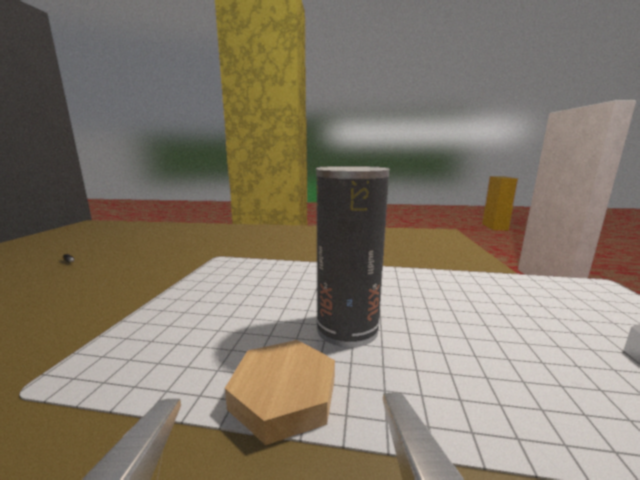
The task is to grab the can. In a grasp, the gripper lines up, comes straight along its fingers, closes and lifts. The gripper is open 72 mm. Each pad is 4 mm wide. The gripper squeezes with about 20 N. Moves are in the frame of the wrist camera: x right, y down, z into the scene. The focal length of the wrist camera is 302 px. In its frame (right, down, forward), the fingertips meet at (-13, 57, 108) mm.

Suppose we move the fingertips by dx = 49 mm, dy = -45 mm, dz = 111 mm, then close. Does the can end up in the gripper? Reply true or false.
false

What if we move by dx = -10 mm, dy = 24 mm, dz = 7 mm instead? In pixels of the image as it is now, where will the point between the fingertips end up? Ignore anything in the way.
(258, 452)

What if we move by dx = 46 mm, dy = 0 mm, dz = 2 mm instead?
(410, 396)

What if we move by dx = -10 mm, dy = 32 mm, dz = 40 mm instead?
(271, 420)

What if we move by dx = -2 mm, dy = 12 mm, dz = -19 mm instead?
(269, 473)

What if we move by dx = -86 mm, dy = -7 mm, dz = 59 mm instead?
(139, 331)
